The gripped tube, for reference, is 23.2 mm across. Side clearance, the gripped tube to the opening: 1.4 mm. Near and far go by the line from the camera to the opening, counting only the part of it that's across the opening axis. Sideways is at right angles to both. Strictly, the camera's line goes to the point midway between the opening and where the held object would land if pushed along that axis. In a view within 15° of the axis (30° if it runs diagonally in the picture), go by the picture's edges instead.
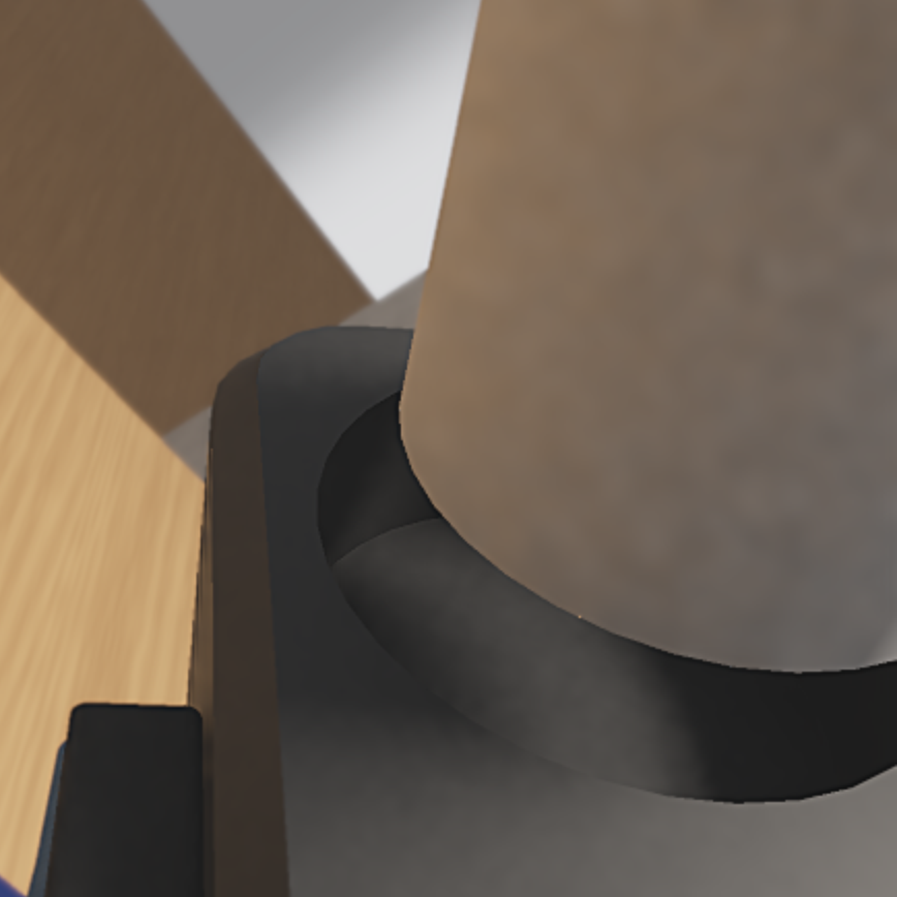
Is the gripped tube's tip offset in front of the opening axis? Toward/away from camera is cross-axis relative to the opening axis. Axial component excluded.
no
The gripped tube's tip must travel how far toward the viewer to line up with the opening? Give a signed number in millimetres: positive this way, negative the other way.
2
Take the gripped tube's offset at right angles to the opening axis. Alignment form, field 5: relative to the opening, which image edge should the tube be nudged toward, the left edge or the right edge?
Left edge
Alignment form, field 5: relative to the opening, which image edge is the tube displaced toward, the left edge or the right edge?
Right edge
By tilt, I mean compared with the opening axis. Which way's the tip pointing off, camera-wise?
Away from the camera.
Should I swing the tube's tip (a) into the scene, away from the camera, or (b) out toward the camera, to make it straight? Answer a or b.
b
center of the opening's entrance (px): (619, 538)
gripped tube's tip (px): (681, 446)
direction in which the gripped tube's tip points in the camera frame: [-0.06, 0.74, 0.67]
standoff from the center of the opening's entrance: 4 mm
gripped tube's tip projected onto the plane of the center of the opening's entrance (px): (647, 524)
